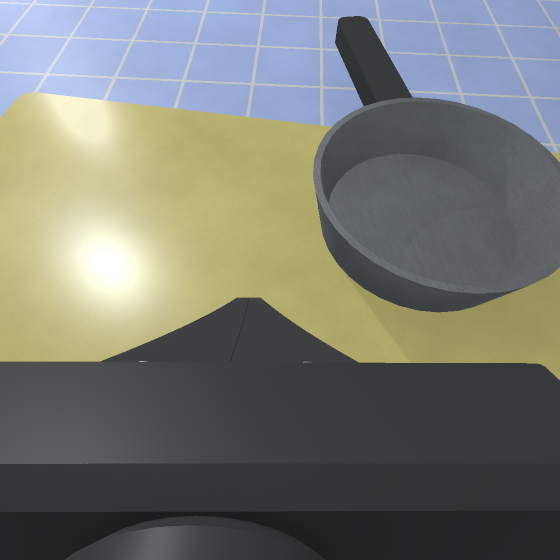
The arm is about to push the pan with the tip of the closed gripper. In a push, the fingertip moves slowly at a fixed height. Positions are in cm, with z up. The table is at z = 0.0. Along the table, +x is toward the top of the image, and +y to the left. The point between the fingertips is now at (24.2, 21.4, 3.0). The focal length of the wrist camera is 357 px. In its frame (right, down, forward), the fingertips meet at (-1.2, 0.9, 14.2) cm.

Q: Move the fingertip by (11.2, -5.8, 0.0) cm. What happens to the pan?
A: It slides, and turns clockwise by about 40° (seen from above).
